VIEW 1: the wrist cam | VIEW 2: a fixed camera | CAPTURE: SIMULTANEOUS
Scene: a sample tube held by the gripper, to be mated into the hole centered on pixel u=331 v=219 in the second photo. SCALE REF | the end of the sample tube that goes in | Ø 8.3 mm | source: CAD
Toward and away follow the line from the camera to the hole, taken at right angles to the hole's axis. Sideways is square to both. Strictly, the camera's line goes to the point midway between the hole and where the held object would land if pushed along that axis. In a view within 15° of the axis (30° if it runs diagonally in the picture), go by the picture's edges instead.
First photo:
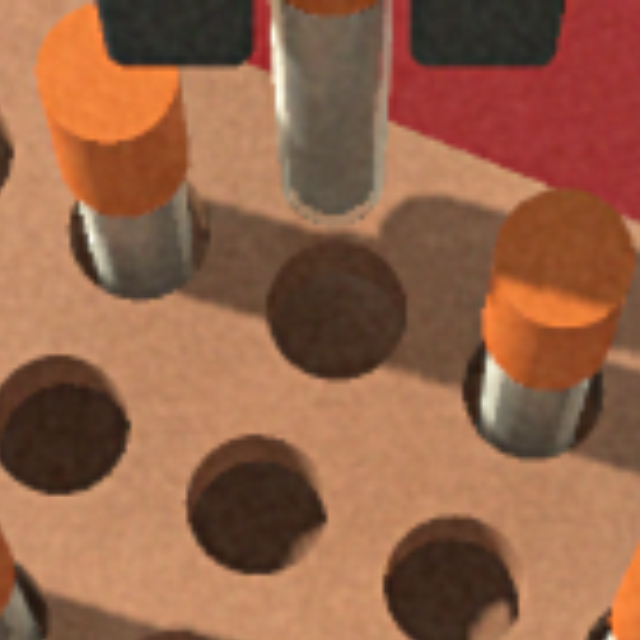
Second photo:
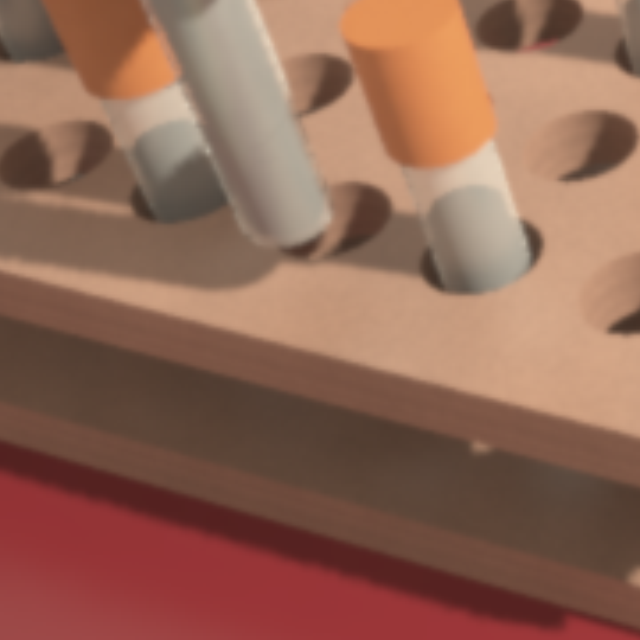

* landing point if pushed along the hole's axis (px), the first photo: (332, 214)

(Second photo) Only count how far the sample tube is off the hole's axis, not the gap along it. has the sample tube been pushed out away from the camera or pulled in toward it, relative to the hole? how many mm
pulled in toward the camera, 7.2 mm
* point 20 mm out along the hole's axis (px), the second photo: (263, 47)
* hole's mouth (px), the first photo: (336, 310)
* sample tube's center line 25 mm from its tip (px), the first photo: (331, 21)
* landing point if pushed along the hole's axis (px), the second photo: (312, 274)
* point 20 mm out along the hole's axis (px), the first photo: (336, 206)
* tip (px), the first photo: (332, 180)

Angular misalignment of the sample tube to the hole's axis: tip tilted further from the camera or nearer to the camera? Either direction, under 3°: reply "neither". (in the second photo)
neither

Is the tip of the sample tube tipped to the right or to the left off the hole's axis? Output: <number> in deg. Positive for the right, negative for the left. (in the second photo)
0
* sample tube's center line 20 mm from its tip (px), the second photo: (215, 40)
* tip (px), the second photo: (290, 221)
